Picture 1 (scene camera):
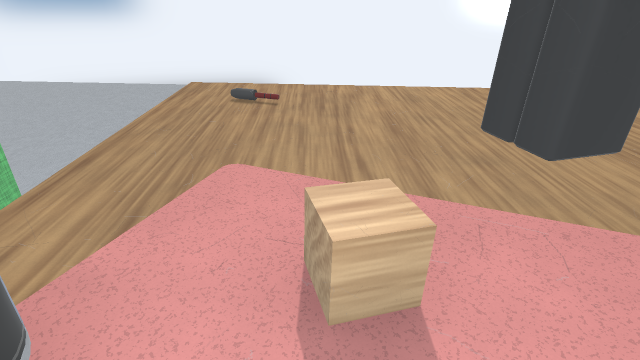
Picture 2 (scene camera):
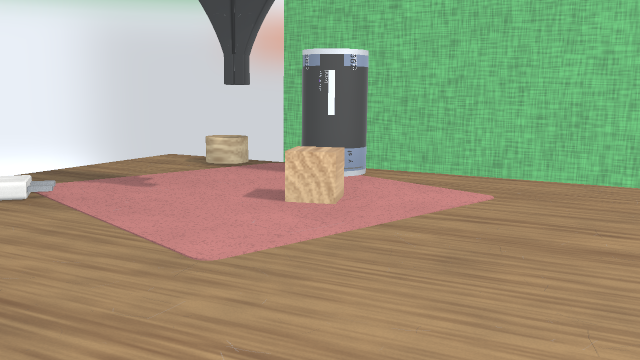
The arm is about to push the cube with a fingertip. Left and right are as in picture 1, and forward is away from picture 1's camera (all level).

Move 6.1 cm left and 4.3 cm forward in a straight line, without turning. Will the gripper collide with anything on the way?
No.
